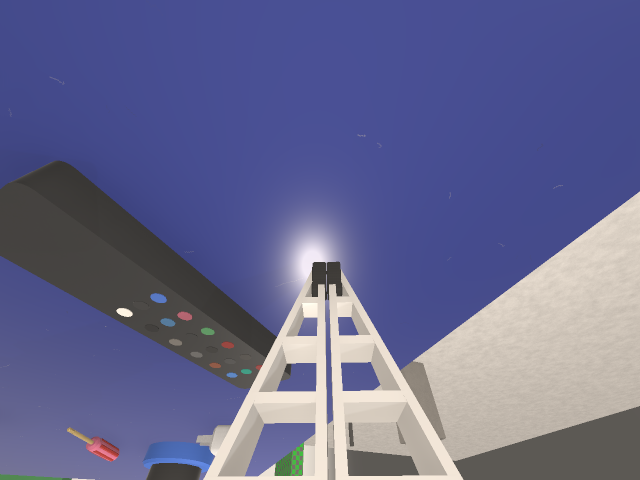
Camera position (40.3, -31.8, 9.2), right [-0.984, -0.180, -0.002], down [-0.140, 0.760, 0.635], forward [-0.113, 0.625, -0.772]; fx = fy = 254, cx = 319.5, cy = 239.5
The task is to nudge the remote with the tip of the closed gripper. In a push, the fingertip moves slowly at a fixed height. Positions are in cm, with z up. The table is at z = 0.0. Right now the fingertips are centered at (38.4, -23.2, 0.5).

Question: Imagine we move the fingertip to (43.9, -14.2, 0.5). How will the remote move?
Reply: It slides, and turns clockwise by about 30° (seen from above).
